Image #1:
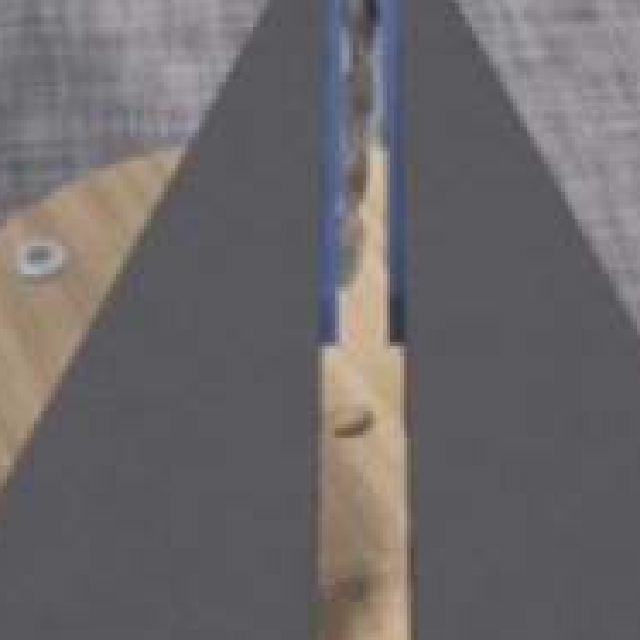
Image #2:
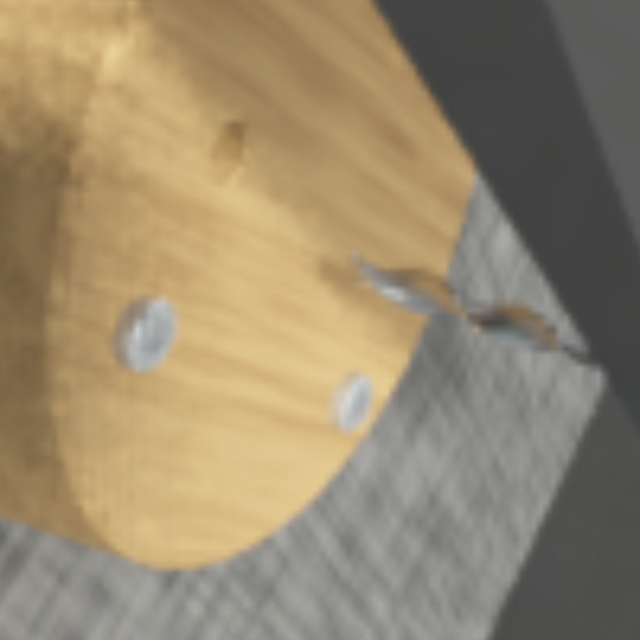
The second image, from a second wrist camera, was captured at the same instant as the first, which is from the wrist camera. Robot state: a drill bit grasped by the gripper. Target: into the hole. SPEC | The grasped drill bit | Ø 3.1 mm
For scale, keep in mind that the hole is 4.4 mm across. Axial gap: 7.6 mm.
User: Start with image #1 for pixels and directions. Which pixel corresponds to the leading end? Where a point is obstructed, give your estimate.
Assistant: [345, 278]

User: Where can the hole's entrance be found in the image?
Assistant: [347, 418]

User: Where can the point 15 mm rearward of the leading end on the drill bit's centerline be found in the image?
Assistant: [353, 139]

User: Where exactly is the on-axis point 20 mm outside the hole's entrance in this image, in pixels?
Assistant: [347, 232]

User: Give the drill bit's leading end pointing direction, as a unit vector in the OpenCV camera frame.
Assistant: [-0.05, 0.89, 0.46]

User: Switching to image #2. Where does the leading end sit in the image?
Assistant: [354, 268]

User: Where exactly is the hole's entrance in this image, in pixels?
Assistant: [230, 153]

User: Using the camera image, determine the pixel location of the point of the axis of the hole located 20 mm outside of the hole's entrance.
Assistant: [495, 232]

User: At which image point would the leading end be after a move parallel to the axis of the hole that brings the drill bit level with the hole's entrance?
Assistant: [261, 240]

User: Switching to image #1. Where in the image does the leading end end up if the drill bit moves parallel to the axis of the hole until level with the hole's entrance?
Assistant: [346, 344]

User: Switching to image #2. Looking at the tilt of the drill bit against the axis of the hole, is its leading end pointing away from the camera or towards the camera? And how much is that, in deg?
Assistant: 2° away

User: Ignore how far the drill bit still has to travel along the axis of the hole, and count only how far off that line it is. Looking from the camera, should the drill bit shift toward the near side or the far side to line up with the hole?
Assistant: Near side

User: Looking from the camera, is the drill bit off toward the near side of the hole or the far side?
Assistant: Far side
